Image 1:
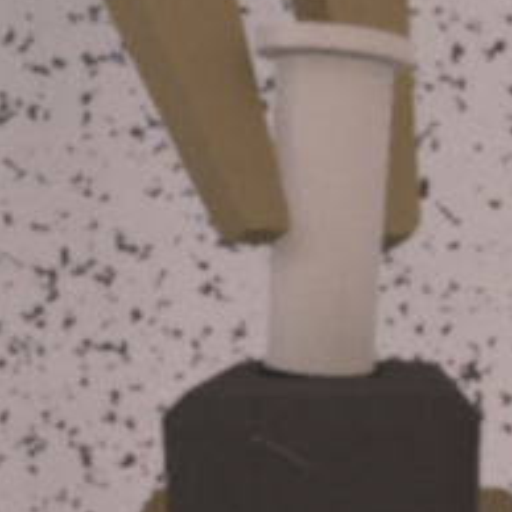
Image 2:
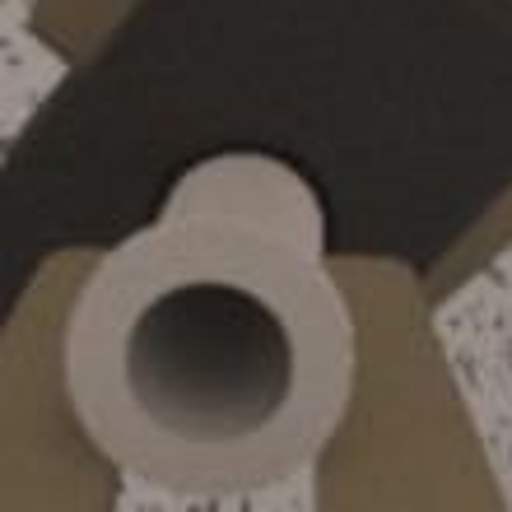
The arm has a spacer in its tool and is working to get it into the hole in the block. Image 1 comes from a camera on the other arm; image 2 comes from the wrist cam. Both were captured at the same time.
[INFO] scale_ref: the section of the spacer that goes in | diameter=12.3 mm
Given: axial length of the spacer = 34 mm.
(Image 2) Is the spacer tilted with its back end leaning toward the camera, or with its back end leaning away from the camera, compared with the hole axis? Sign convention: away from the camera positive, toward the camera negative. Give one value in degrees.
-5
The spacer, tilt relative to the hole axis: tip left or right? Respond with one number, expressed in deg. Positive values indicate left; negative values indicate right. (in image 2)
-1
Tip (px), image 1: [319, 365]
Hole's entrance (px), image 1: [319, 372]
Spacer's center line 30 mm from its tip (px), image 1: [333, 79]
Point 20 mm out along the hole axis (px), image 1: [316, 188]
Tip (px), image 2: [242, 233]
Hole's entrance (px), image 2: [242, 230]
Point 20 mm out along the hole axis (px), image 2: [228, 324]
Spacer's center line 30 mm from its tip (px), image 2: [214, 345]
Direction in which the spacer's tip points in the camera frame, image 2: [-0.02, -0.28, 0.96]
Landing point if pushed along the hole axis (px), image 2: [242, 230]
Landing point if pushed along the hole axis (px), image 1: [319, 372]
